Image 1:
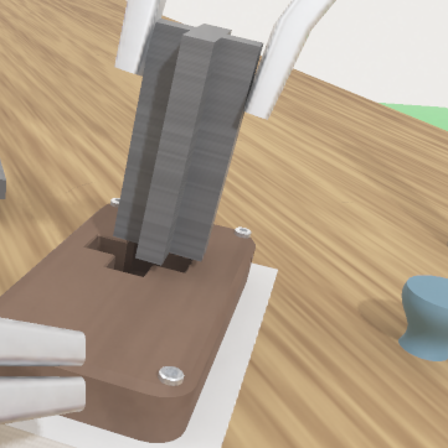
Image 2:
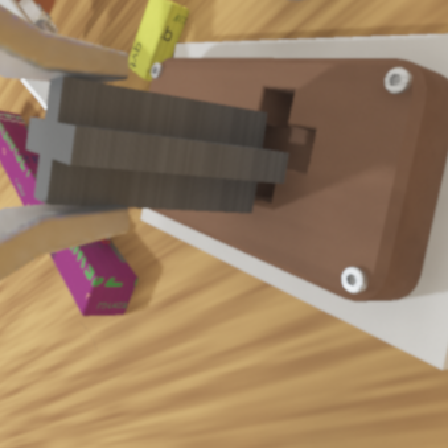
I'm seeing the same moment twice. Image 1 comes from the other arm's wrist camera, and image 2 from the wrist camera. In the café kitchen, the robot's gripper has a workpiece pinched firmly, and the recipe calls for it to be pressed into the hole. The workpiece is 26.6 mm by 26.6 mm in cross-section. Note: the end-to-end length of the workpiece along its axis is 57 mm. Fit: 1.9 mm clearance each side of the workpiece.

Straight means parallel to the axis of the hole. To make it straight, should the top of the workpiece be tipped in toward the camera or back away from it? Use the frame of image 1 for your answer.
It should be tipped 2 degrees back away from the camera.
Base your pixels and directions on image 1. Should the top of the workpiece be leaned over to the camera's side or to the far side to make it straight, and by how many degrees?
To the far side, 2 degrees.
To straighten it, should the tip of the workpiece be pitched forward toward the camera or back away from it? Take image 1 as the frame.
The tip should be pitched forward toward the camera.
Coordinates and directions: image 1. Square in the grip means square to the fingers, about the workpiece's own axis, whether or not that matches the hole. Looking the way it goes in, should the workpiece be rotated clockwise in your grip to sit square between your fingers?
No
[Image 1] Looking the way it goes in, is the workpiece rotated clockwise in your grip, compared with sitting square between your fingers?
Yes
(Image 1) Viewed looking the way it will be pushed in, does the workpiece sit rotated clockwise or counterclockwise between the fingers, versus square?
clockwise
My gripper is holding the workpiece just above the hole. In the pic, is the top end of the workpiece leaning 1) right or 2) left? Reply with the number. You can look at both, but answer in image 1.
1
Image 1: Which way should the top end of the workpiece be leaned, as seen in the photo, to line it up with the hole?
Left
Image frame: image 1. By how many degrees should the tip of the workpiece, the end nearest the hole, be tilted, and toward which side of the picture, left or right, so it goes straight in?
3° to the right
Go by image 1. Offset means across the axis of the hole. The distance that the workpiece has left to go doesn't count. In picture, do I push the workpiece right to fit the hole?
No
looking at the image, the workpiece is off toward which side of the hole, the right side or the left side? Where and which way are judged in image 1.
the right side
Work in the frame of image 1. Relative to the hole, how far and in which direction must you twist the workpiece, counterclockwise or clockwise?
Twist it 2° clockwise.
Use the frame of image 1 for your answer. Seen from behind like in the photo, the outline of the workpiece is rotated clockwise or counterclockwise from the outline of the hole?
counterclockwise
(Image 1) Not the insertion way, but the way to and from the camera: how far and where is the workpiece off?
1.5 mm too close to the camera
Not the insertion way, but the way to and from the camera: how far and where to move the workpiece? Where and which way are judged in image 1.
1.5 mm farther from the camera
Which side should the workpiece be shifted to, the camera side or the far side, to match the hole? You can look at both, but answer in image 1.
The far side, 1.5 mm.
